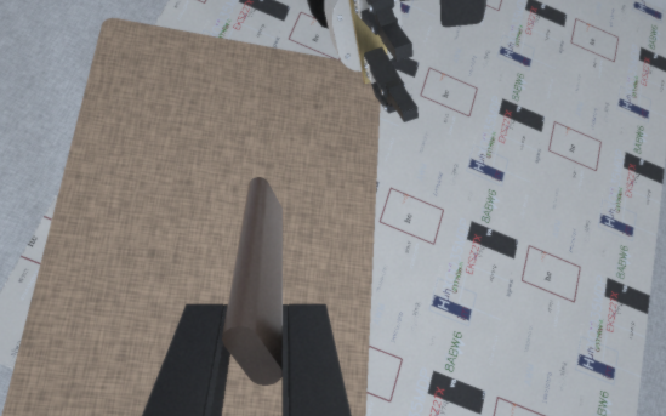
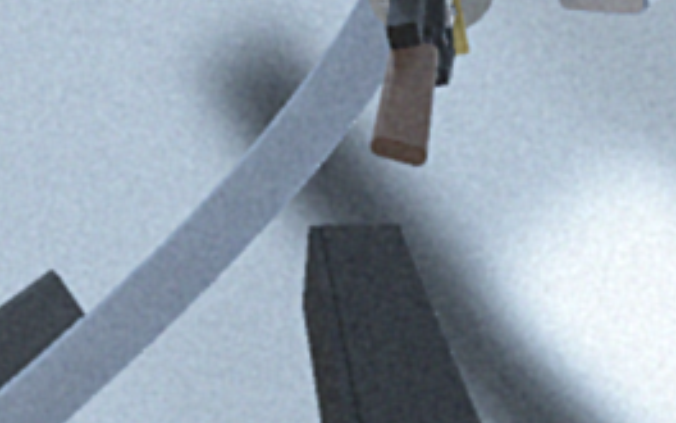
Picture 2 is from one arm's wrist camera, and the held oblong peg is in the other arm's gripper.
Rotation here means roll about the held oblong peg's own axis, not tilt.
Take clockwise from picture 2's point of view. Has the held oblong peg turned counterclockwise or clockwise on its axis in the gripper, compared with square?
Clockwise
